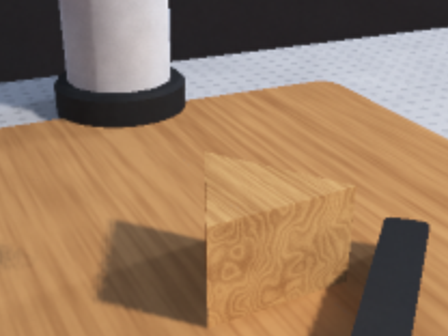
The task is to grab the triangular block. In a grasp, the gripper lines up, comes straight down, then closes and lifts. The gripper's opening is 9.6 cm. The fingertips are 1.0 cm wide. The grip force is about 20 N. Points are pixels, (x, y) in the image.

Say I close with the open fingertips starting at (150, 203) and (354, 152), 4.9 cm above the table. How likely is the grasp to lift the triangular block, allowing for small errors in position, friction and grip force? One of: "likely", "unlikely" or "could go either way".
unlikely
